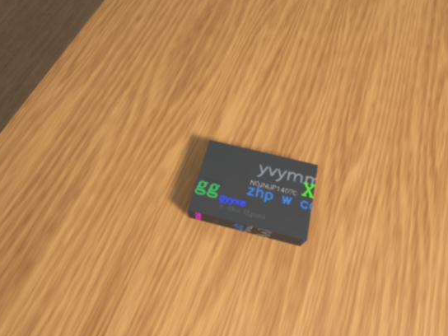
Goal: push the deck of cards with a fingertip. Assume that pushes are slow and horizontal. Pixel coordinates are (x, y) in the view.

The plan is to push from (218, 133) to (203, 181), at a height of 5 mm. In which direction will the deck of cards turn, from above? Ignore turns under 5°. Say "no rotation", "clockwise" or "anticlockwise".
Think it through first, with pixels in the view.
In the view, it goes mostly down.
The center of mass is at (253, 191).
The push's line passes left of the center of mass.
Pushing down, left of the center of mass, turns it counterclockwise.
Answer: anticlockwise
